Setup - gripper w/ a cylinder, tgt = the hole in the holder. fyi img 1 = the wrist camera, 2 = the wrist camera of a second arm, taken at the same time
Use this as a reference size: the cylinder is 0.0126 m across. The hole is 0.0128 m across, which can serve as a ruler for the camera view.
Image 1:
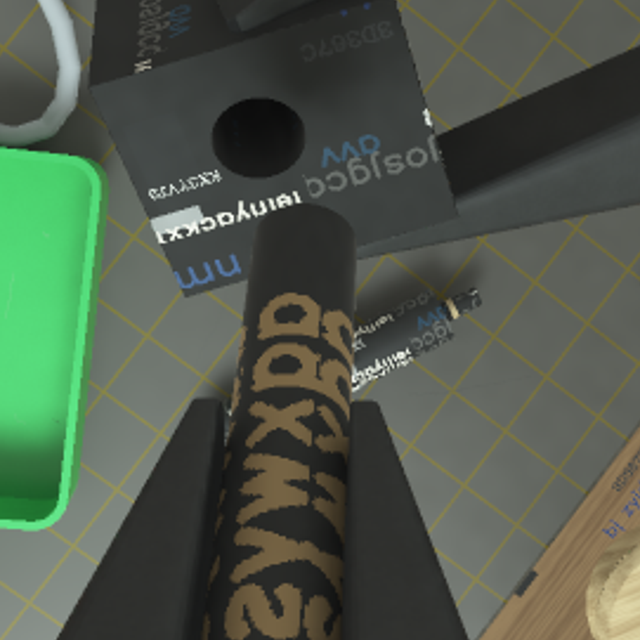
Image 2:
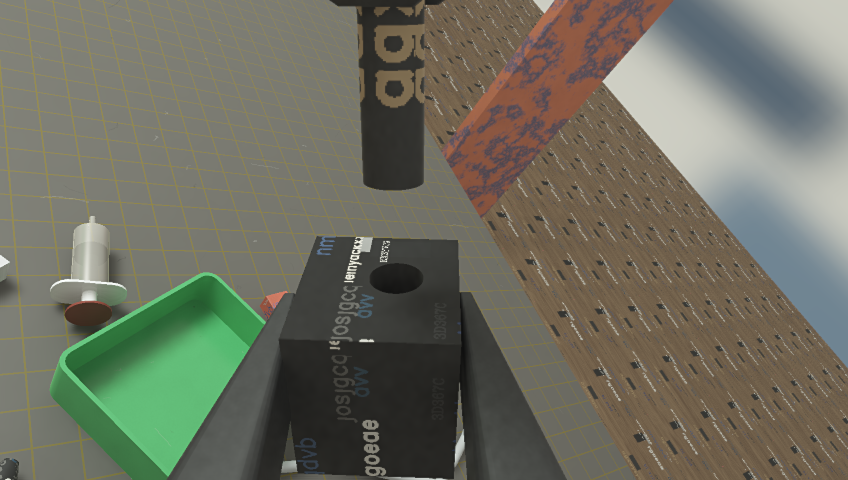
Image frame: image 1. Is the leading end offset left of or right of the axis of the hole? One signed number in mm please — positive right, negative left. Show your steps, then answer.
Leading end at [305, 244], hole at [258, 138]
Gap along the axis ≈ 27.1 mm
Pushed straight in, it lands at [290, 129]
Its miss has a component of 32.2 px right
Scale that way ≈ 7.38 px/mm
Offset = 32.2 / 7.38 = 4.4 mm
Answer: 4.4
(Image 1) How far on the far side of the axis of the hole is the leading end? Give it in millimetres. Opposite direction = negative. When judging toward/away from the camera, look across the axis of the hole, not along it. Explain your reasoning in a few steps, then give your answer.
Image 1: leading end at [305, 244], hole at [258, 138]
Image 2: leading end at [393, 181], hole at [396, 277]
Let g be the gap along the axis, d the offset away from image 1's camera, and s the offset to the right in image 1
s ≈ 4.4 mm
In image 1 it looks 13.2 mm out along the axis: 0.52 g + 0.85 d - 0.02 s = 13.2
In image 2 it looks 19.9 mm out along the axis: 0.83 g + 0.16 d - 0.54 s = 19.9
Solving: g = 27.0 mm, d = -0.9 mm
Answer: -0.9
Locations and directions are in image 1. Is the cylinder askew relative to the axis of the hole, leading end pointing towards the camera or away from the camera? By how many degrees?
2° towards
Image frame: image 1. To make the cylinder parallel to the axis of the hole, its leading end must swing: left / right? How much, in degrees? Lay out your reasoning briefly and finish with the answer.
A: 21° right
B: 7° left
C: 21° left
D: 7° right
Leading end at [305, 244]
50 mm back along its center line: [277, 580]
If it were straight, that would be at [345, 559]
The difference has a component of 70.4 px left
At about 10.84 px/mm, that's 70.4 / 10.84 = 6.5 mm
Its back end leans asin(6.5 / 50) = 7° that way, so its leading end points right
Answer: B
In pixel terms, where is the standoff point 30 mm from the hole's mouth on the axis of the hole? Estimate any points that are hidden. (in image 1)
[271, 270]
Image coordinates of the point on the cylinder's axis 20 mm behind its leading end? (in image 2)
[391, 81]
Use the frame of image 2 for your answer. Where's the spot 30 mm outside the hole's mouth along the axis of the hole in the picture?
[394, 159]
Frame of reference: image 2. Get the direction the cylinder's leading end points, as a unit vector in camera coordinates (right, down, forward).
[0.00, 0.92, 0.39]
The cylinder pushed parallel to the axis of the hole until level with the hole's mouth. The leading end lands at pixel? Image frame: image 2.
[395, 288]
